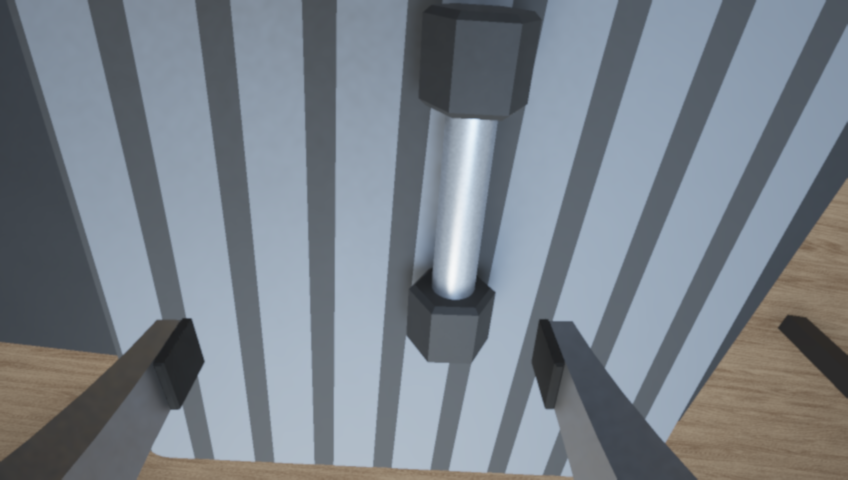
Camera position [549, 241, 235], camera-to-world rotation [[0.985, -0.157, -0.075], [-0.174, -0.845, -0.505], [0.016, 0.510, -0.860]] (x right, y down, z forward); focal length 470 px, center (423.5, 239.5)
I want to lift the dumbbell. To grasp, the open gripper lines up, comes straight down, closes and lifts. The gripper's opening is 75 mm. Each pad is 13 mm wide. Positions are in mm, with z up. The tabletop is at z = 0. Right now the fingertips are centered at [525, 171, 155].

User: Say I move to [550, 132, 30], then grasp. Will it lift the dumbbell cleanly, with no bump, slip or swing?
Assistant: No.

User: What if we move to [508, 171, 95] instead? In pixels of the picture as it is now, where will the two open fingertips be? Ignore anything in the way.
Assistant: [222, 222] and [444, 223]

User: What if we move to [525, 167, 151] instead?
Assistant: [214, 336] and [530, 337]

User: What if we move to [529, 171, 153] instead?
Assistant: [218, 329] and [547, 330]

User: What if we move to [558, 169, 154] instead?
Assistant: [345, 321] and [679, 322]

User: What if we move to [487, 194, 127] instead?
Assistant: [64, 216] and [358, 218]

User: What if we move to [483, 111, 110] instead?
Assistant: [205, 388] and [405, 388]
